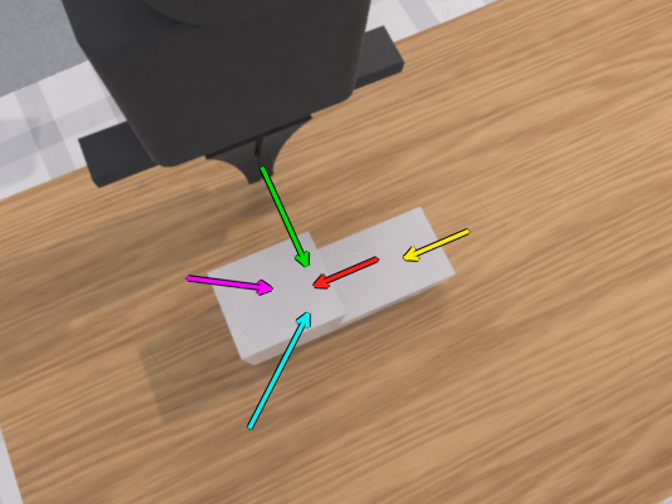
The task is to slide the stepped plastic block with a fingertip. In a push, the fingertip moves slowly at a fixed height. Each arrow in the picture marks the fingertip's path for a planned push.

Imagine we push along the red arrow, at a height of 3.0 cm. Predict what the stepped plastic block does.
It slides along with almost no turn.

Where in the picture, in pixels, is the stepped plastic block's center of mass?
[314, 291]

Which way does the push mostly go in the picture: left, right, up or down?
left

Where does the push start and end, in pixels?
From [376, 259] to [315, 285]
